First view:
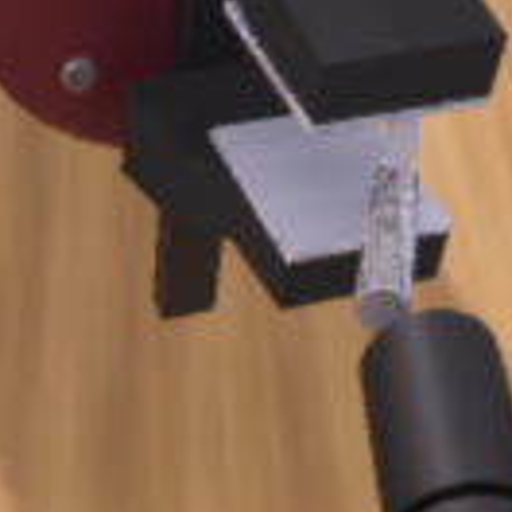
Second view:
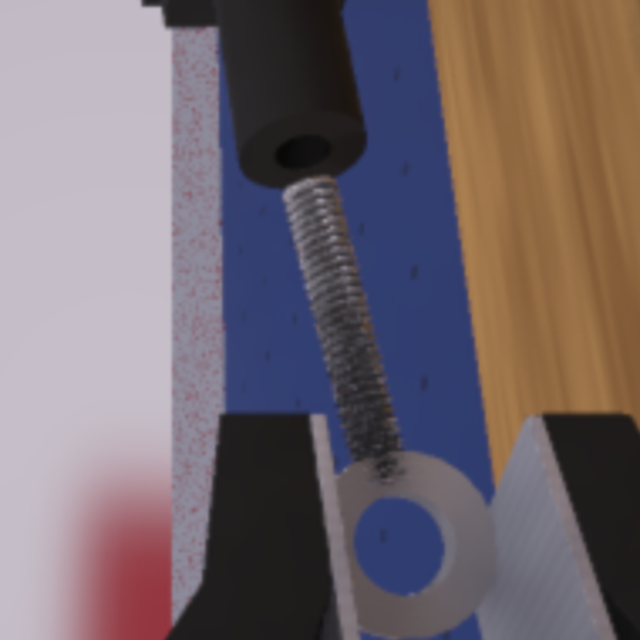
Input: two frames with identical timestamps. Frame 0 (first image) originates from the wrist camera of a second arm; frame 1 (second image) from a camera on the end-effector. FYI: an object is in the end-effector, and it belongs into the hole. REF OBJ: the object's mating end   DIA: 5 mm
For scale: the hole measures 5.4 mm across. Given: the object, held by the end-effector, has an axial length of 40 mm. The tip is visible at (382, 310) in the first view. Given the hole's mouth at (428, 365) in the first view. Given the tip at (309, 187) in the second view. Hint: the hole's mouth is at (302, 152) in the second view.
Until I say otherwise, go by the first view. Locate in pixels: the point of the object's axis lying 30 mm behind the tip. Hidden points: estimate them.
(397, 170)

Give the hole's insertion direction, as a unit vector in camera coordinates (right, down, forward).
[0.00, 0.73, -0.68]

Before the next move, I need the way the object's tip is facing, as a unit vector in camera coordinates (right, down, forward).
[-0.18, 0.62, -0.76]

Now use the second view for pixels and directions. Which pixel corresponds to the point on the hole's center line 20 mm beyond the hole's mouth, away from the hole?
(336, 344)

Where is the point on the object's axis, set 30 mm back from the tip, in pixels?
(393, 519)

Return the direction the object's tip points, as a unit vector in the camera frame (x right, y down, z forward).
[-0.21, -0.96, 0.17]

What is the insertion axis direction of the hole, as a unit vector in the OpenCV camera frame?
[-0.09, -0.93, 0.36]

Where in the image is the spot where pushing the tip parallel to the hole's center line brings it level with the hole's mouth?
(298, 129)

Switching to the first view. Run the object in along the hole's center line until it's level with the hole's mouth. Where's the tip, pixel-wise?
(390, 355)

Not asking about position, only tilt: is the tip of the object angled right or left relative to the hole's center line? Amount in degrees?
left, 8°

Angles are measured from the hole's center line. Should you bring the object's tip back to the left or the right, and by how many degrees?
The right, 8°

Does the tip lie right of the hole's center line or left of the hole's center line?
left

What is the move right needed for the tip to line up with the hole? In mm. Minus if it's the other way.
3

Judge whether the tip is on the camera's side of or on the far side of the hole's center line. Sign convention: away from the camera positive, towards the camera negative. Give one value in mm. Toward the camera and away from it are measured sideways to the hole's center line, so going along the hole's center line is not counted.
-2

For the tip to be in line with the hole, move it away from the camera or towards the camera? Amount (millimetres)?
away, 2 mm

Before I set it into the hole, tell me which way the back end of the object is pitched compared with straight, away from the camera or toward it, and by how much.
Away from the camera by 10°

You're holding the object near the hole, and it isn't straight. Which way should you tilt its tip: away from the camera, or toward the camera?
away

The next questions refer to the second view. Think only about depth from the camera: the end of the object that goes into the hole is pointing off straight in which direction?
Toward the camera

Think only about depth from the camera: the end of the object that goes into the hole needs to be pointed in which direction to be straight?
Away from the camera
